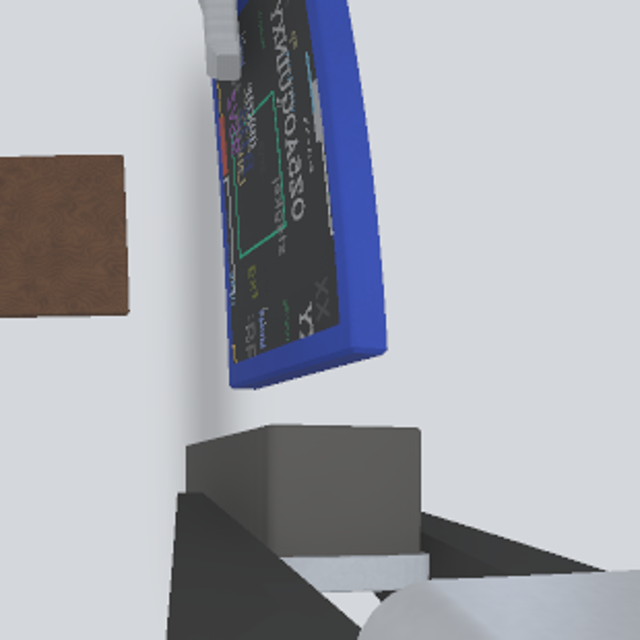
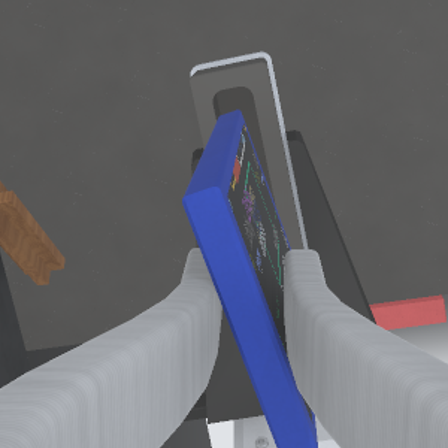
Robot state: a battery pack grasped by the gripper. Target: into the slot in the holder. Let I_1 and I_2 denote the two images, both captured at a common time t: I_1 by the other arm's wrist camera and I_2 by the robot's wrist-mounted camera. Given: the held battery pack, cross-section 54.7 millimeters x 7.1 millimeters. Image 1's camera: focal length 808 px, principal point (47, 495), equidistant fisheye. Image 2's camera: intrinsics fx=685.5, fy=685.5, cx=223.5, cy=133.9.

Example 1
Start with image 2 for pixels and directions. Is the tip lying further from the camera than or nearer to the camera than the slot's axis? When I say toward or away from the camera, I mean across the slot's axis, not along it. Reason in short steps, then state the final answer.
Image 2: tip at (259, 197), slot at (249, 181)
Image 1: tip at (297, 374), slot at (280, 438)
Let g be the gap along the axis, d the offset away from image 2's camera, and s the offset to the right in image 2
s ≈ 3.3 mm
In image 2 it looks 4.6 mm out along the axis: 0.26 g + 0.97 d - 0.03 s = 4.6
In image 1 it looks 11.9 mm out along the axis: 1.0 g + 0.05 d = 11.9
Solving: g = 11.8 mm, d = 1.7 mm
Final answer: further
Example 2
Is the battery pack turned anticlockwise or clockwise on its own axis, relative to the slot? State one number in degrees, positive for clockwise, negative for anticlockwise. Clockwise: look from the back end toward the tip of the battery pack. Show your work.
Across its tip, its midline runs from (251, 200) to (268, 194)
Matched to the slot, that would run from (250, 198) to (268, 195)
So it's rolled about 8° anticlockwise
Final answer: -8
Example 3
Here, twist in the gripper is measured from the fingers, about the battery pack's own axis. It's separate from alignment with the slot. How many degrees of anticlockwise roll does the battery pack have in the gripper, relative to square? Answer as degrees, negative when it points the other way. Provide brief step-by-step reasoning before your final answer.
Across its tip, its midline runs from (251, 200) to (268, 194)
Square in the fingers, that would run from (250, 197) to (269, 197)
So it's rolled about 20° anticlockwise
Final answer: 20
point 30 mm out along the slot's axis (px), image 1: (276, 282)
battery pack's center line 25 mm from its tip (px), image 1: (290, 245)
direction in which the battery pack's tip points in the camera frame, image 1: [0.01, 1.00, 0.02]
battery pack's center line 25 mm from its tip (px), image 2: (258, 223)
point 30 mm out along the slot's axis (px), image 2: (248, 209)
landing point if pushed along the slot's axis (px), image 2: (260, 186)
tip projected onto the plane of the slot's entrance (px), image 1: (298, 437)
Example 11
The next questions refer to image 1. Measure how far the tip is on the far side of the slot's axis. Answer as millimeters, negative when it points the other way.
-1.5
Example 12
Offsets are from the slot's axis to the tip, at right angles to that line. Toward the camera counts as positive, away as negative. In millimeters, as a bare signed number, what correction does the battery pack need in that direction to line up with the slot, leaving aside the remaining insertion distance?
-1.5
